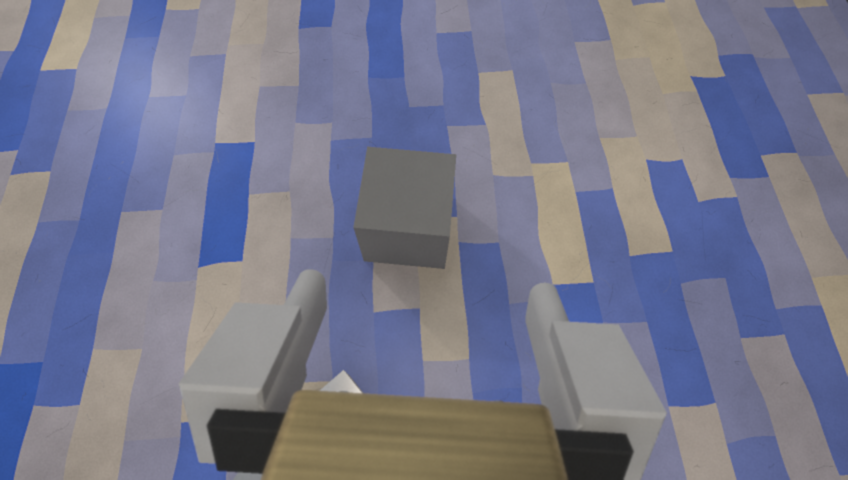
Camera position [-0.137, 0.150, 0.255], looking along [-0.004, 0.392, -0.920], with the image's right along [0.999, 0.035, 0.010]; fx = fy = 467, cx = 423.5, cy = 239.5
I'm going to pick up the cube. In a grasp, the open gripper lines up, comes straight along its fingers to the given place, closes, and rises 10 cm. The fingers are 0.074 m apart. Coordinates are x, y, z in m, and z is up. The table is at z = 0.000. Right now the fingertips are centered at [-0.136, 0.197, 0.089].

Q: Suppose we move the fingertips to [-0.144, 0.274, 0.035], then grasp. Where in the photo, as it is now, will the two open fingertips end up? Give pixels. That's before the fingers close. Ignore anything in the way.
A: [346, 184] and [483, 192]

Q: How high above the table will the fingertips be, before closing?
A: 0.035 m

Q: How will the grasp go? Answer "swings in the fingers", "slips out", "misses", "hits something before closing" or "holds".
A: holds

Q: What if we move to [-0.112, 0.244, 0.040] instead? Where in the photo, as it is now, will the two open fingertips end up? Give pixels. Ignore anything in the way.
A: [401, 234] and [548, 242]

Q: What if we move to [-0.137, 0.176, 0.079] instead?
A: [320, 358] and [520, 370]

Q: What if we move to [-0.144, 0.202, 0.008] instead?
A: [339, 328] and [478, 336]

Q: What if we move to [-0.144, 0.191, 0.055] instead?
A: [320, 329] and [491, 339]

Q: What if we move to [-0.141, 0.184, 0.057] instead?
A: [323, 345] and [499, 355]

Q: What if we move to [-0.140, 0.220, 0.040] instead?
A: [340, 277] and [493, 285]

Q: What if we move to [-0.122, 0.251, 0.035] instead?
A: [383, 224] and [526, 231]
